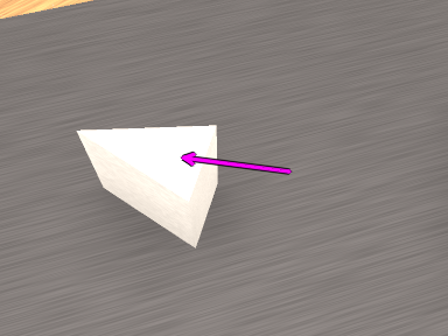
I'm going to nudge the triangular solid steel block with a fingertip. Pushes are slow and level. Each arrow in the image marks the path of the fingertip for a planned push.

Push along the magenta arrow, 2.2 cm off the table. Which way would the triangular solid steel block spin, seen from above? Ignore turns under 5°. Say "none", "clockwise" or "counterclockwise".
counterclockwise
